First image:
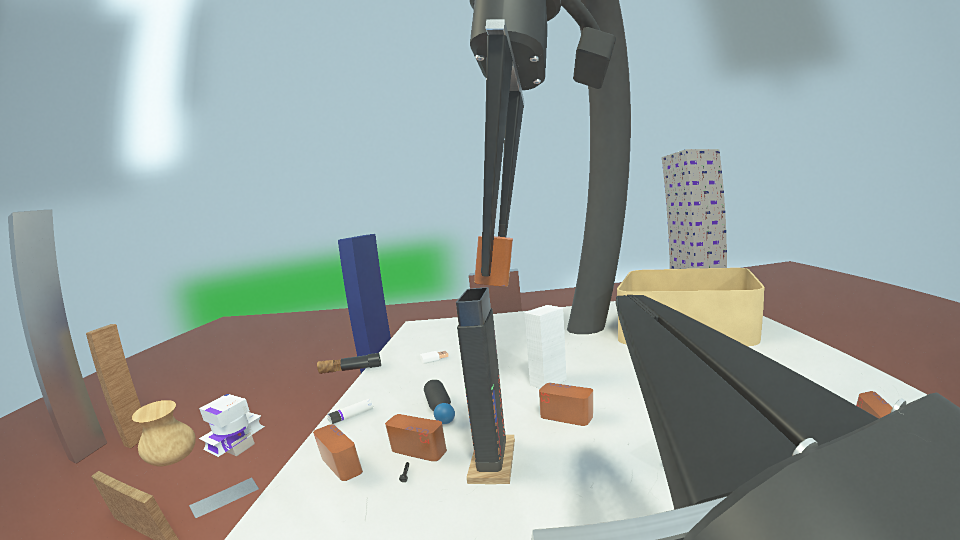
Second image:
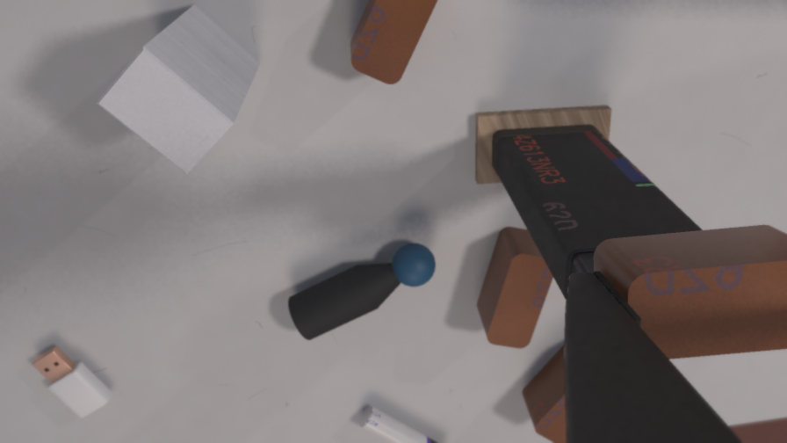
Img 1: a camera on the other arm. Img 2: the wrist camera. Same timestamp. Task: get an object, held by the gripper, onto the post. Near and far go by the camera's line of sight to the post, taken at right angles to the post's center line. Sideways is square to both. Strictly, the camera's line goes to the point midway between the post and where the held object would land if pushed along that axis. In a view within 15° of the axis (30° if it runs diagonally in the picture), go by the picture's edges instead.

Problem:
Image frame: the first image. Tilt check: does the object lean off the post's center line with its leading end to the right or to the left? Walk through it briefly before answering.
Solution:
Leading end at (492, 280)
20 mm back along its center line: (496, 246)
If it were straight, that would be at (489, 246)
The difference has a component of 6.7 px to the right
At about 1.73 px/mm, that's 6.7 / 1.73 = 3.9 mm
Its back end leans asin(3.9 / 20) = 11° that way, so its leading end points to the left
Answer: Left
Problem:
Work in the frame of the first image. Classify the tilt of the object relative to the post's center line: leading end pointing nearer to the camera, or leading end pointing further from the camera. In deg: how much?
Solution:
Nearer, 1°
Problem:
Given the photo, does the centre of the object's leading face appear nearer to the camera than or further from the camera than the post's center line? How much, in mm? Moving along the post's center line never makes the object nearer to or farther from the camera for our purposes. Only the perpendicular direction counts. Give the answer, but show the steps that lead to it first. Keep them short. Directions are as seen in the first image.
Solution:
The first image: leading end at (492, 280), post at (473, 294)
The second image: leading end at (686, 270), post at (662, 300)
Let g be the gap along the axis, d the offset away from the first image's camera, and s the offset to the right in the first image
s ≈ 12.4 mm
In the first image it looks 6.9 mm out along the axis: 0.98 g + 0.2 d - 0.01 s = 6.9
In the second image it looks 8.3 mm across the axis (right is positive): -0.88 d + 0.48 s = 8.3
Solving: g = 7.7 mm, d = -2.7 mm
Answer: Nearer, 2.7 mm
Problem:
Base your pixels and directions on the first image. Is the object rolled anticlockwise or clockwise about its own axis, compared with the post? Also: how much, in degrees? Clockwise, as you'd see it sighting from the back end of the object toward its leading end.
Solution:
Anticlockwise, 3°
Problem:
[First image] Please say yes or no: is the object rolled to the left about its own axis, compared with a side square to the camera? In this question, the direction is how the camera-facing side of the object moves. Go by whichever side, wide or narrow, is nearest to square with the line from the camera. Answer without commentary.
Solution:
Yes
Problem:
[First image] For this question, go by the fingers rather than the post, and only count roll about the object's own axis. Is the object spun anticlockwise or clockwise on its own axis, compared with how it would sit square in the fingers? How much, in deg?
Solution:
Anticlockwise, 5°
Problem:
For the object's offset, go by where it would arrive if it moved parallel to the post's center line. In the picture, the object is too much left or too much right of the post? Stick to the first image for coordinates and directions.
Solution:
Too much right
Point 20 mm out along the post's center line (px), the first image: (469, 261)
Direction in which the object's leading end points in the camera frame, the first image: [-0.09, 0.99, 0.11]
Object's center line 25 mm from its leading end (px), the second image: (736, 309)
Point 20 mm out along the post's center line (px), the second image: (699, 347)
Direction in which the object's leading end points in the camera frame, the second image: [0.00, -0.24, 0.97]
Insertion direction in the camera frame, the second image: [-0.07, -0.42, 0.91]
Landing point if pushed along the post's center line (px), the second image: (672, 254)
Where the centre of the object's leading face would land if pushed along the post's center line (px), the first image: (494, 293)
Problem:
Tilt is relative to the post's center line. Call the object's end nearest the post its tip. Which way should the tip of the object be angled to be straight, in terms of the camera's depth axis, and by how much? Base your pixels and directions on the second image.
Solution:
Toward the camera, 10°
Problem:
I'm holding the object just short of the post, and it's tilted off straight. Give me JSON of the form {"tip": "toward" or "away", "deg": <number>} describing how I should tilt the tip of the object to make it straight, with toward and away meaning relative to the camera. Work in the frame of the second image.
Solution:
{"tip": "toward", "deg": 10}
